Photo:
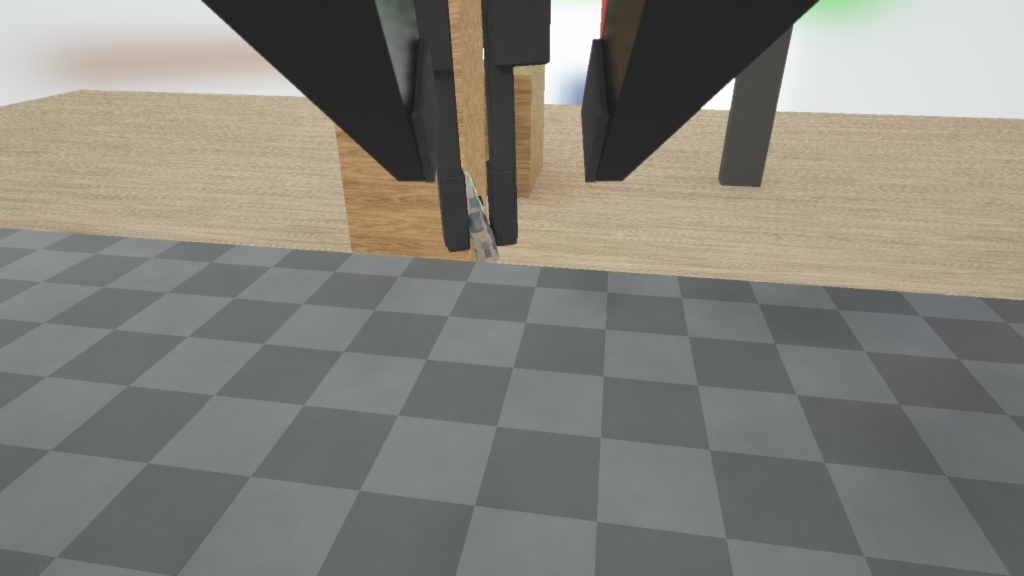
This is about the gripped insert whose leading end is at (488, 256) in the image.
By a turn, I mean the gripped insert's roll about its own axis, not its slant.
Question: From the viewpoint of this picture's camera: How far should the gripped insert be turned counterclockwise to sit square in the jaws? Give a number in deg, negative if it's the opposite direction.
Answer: -10
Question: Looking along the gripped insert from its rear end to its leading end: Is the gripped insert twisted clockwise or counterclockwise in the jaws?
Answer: clockwise
